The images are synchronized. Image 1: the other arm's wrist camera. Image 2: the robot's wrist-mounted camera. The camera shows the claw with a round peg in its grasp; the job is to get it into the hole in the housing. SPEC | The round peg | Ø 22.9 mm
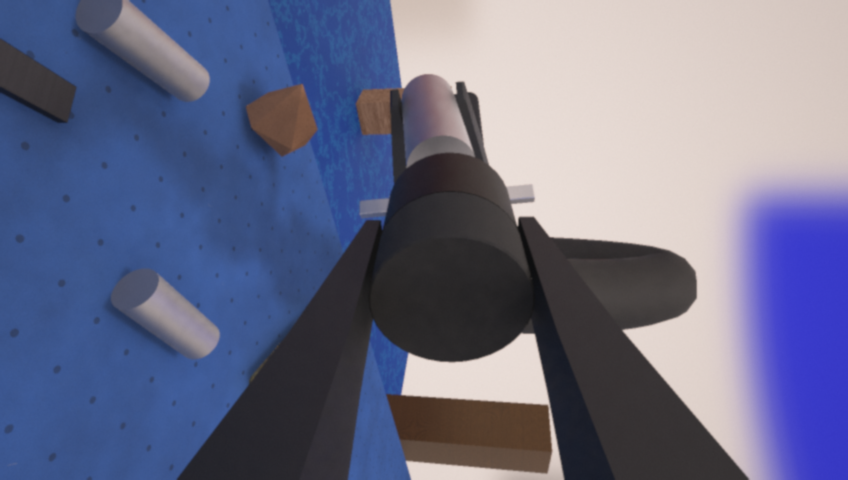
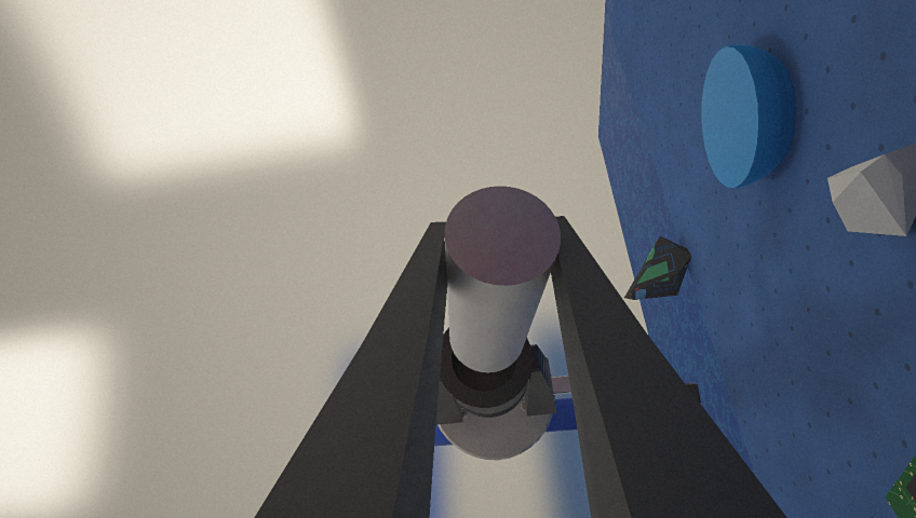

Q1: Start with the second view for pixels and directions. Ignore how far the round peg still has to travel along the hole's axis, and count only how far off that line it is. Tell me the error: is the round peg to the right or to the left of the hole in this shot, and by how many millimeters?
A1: To the right, 2 millimeters
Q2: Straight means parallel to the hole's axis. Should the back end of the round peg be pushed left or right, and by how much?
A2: Left, 5°
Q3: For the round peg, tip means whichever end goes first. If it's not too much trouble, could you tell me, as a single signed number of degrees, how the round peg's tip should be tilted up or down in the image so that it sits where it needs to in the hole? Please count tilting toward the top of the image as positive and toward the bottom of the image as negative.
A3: +6°
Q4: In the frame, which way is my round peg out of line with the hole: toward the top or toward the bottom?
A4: top
